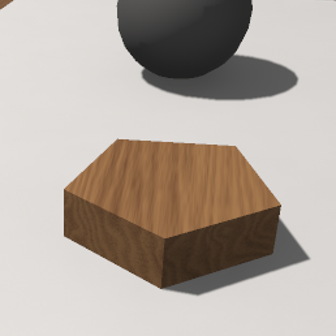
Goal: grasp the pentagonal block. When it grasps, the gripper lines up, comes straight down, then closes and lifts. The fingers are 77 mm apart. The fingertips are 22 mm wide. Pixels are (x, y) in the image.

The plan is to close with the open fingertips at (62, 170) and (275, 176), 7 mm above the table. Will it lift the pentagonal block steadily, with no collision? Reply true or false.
true
